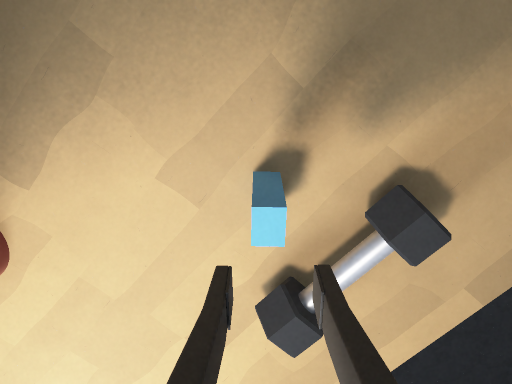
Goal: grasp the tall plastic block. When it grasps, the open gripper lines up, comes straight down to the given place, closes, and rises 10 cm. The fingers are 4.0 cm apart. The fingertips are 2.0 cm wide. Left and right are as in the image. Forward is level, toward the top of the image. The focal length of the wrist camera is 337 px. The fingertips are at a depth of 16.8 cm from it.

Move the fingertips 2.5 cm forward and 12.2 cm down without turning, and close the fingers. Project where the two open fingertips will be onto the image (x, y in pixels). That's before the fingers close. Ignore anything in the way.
(243, 164) and (292, 163)

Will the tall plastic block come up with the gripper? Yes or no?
No
